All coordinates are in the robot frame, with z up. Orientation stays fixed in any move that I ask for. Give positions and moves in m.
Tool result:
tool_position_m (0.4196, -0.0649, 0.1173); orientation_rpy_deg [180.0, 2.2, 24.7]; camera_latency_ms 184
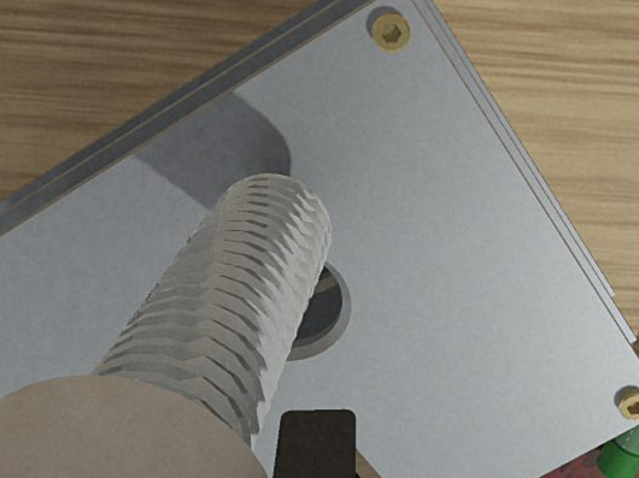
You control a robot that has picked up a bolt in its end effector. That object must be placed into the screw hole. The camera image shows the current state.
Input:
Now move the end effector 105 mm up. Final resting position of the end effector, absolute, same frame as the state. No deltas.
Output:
(0.4196, -0.0649, 0.2223)
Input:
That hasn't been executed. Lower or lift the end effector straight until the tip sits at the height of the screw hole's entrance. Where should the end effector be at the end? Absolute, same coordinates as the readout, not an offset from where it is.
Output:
(0.4196, -0.0649, 0.1074)
